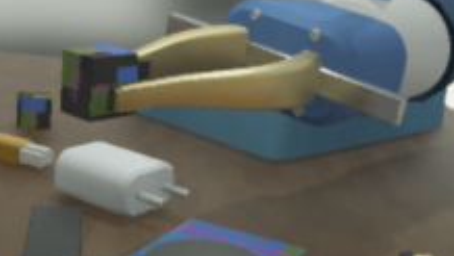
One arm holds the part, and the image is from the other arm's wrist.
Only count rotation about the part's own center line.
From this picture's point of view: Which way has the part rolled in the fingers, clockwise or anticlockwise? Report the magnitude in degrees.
6° anticlockwise
